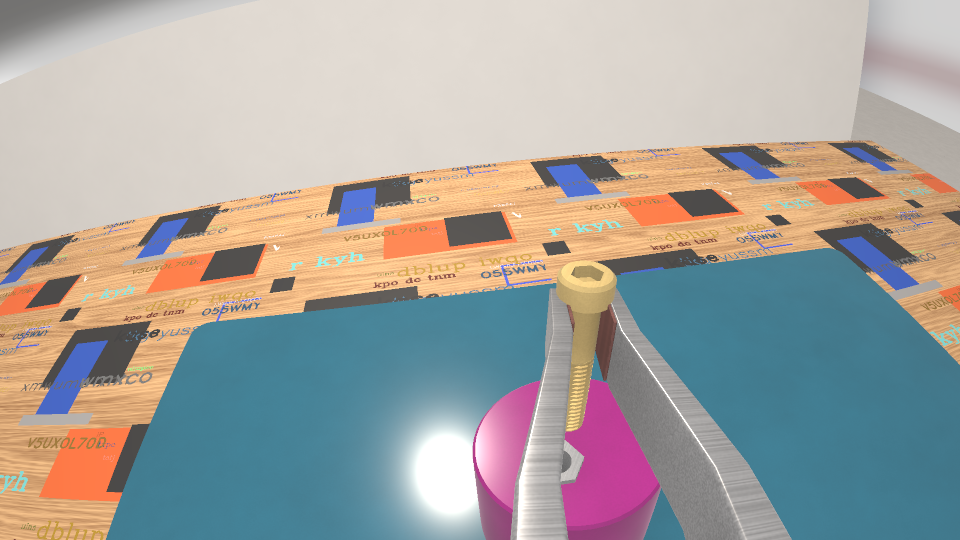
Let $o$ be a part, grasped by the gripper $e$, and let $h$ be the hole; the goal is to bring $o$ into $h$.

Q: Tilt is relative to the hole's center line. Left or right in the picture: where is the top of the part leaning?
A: Right

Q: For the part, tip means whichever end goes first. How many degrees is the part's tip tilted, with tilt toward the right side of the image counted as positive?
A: -3°

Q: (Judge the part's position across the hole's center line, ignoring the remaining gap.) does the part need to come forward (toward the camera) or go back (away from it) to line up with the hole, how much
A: forward, 10 mm

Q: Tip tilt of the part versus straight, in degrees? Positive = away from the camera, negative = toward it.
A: -3°

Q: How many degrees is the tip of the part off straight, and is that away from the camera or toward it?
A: 3°, toward the camera

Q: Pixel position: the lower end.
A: (567,420)

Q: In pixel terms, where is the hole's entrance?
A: (555,461)

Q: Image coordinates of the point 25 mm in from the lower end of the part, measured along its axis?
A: (574,372)

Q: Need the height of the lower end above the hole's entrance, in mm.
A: 12

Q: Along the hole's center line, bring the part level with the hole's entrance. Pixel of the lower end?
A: (566,441)

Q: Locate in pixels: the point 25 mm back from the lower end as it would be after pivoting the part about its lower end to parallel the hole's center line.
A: (570,373)
